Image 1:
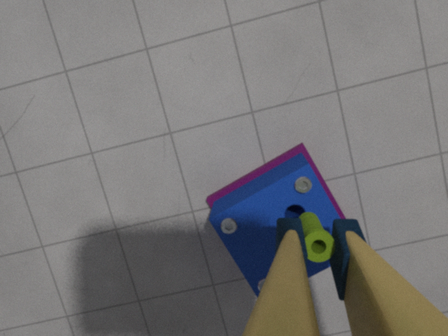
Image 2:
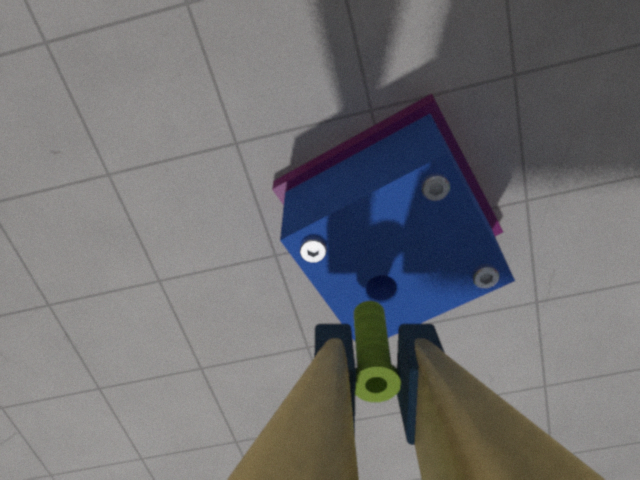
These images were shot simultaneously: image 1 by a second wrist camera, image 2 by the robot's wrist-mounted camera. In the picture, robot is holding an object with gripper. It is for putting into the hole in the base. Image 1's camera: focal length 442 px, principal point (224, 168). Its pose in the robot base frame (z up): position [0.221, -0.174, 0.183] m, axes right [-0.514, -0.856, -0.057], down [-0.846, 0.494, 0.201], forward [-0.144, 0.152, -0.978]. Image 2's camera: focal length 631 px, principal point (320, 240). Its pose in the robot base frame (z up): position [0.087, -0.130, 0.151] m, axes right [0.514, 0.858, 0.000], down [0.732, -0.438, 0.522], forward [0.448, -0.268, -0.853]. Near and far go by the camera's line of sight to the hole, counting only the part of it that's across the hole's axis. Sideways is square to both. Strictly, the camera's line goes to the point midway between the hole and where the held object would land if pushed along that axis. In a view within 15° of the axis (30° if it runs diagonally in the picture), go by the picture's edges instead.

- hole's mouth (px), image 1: (295, 214)
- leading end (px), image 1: (308, 221)
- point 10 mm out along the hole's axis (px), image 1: (298, 223)
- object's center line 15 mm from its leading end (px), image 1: (314, 237)
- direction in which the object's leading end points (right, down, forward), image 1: [0.05, -0.20, 0.98]
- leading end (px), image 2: (369, 313)
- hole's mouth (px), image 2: (381, 289)
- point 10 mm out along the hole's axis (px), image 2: (385, 315)
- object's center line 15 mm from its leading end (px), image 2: (373, 358)
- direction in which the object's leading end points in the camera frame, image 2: [0.00, -0.52, 0.85]
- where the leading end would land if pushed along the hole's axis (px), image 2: (366, 290)
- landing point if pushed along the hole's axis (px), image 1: (305, 214)
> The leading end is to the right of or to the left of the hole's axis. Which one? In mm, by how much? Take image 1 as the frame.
right, 3.4 mm
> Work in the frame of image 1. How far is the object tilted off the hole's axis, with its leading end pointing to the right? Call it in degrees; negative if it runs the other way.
0
